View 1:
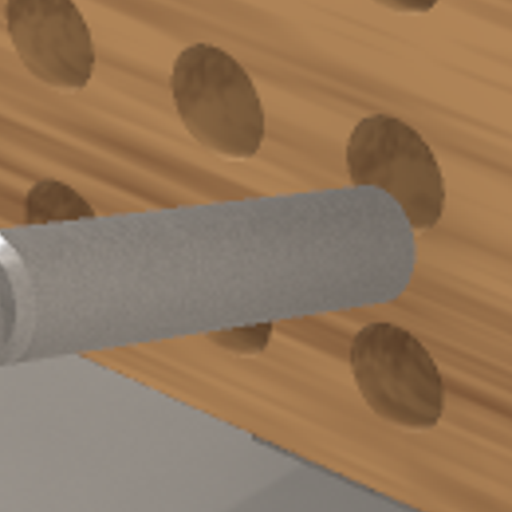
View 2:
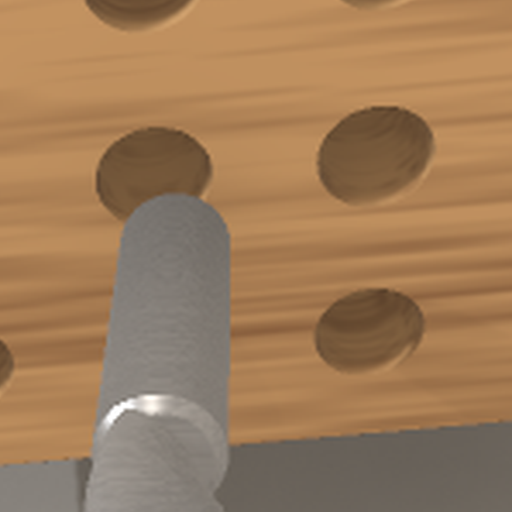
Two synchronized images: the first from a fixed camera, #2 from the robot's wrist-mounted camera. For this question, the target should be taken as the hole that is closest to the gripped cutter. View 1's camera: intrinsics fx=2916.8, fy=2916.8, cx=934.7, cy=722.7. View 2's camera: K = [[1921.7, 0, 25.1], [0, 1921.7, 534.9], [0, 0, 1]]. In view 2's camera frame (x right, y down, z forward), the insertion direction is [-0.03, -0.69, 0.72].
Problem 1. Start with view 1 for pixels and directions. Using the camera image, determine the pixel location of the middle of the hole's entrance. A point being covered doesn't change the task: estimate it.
[395, 175]
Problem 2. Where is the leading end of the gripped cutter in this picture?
[380, 243]
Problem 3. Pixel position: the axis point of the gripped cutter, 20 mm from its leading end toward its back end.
[207, 268]
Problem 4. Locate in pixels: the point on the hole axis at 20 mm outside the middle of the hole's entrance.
[238, 256]
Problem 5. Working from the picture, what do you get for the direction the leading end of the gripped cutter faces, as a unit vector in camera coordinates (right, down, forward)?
[0.56, -0.23, 0.79]
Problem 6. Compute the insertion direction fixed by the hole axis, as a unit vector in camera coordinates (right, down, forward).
[0.52, -0.47, 0.71]
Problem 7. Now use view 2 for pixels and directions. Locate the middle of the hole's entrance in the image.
[154, 178]
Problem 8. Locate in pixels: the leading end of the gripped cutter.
[175, 241]
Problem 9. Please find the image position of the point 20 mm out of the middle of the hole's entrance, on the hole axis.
[171, 309]
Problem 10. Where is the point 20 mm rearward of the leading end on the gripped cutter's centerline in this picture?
[168, 332]
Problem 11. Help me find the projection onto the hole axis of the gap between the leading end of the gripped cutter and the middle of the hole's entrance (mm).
3.8
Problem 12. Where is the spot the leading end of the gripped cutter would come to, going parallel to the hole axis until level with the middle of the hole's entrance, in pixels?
[172, 218]
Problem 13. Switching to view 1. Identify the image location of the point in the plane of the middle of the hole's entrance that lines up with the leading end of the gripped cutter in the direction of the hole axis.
[408, 228]
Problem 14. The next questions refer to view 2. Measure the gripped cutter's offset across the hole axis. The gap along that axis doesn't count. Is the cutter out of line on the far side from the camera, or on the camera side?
On the far side from the camera, 4.7 mm.
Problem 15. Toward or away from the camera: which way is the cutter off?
Away from the camera
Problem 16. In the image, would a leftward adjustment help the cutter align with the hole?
Yes
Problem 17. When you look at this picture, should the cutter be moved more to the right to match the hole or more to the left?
left
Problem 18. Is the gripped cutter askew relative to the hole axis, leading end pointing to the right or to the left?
Right
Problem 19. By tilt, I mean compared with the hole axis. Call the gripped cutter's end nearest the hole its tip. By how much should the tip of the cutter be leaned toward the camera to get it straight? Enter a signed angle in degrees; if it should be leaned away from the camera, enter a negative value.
13.8°
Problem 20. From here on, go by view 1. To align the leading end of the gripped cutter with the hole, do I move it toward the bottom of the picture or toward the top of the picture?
Up
